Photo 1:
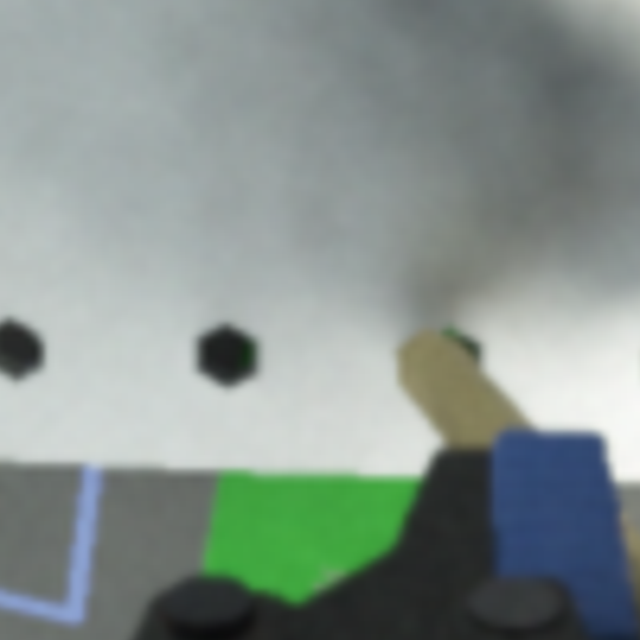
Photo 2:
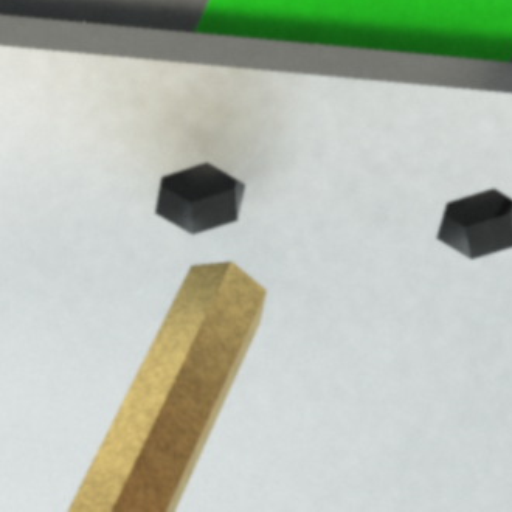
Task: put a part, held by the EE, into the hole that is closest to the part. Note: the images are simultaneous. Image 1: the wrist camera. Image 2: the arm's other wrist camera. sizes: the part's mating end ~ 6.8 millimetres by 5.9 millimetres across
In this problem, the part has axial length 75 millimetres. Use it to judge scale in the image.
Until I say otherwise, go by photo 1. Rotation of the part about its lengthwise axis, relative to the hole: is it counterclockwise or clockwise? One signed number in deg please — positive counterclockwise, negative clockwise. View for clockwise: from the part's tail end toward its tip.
1
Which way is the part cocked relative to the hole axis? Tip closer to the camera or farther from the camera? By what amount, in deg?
3 degrees farther
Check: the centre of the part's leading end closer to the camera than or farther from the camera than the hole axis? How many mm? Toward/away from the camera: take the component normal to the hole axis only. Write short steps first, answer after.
Photo 1: tip at x=424, y=359, hole at x=450, y=361
Photo 2: tip at x=227, y=290, hole at x=199, y=199
Let g be the gap along the axis, d the offset away from photo 1's camera, and s the offset to the right in photo 1
s ≈ -2.4 mm
In photo 1 it looks -0.1 mm out along the axis: 0.42 g + 0.91 d + 0.02 s = -0.1
In photo 2 it looks 6.9 mm out along the axis: 0.66 g - 0.73 d - 0.18 s = 6.9
Solving: g = 6.4 mm, d = -3.0 mm
=> 3.0 mm closer
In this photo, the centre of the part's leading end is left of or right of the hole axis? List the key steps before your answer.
Tip at x=424, y=359, hole at x=450, y=361
Gap along the axis ≈ 6.4 mm
Pushed straight in, it lands at x=427, y=331
Its miss has a component of 25.5 px left
Scale that way ≈ 10.42 px/mm
Offset = 25.5 / 10.42 = 2.4 mm
=> Left
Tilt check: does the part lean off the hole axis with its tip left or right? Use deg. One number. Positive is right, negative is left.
-21
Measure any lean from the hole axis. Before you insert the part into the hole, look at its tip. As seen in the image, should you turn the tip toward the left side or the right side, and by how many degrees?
The right side, 21 degrees
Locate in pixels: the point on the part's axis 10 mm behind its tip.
x=461, y=402
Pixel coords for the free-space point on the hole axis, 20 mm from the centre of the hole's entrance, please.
x=445, y=460
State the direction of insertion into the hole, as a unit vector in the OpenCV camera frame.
[0.00, -0.38, 0.92]
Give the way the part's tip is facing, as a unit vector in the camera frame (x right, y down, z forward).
[-0.35, -0.33, 0.87]
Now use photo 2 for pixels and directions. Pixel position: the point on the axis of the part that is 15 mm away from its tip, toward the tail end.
x=160, y=430
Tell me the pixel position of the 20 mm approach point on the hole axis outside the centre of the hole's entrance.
x=211, y=393
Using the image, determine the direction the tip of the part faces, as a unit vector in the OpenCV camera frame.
[0.37, -0.56, 0.74]
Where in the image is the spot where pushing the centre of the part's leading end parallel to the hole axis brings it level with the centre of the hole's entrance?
x=223, y=232
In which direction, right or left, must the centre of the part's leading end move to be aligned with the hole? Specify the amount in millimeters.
1.6 mm left
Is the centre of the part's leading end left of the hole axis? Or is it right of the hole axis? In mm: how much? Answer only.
1.6 mm right
